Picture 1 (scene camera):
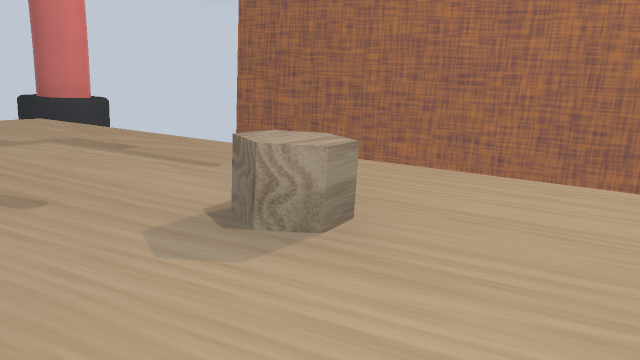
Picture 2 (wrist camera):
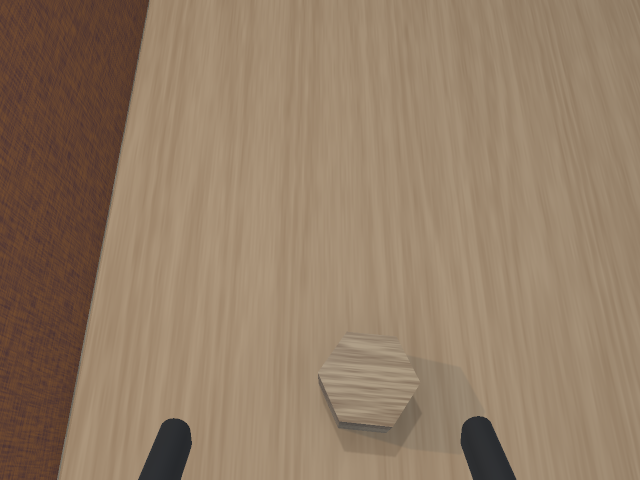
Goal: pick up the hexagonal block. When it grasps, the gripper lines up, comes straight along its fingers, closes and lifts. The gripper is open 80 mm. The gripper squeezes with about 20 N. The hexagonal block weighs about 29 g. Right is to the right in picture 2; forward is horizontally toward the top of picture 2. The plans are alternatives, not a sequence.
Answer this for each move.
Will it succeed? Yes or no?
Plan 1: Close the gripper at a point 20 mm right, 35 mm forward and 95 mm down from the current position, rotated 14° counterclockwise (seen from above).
Yes
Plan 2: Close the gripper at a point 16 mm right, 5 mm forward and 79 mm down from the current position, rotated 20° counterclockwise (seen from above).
No
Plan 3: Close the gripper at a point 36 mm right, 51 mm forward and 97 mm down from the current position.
No
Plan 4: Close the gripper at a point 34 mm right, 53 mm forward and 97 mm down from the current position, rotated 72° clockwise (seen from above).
No
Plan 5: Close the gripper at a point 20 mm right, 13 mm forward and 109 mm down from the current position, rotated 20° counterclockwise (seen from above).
No
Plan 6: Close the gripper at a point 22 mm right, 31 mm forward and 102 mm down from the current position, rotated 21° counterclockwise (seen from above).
Yes
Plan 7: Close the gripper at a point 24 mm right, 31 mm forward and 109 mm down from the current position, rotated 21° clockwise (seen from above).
Yes
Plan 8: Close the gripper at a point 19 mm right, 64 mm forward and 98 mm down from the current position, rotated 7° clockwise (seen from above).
No
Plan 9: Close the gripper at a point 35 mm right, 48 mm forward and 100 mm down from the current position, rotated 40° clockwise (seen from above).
Yes
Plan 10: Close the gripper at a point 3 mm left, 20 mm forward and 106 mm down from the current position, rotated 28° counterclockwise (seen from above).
No
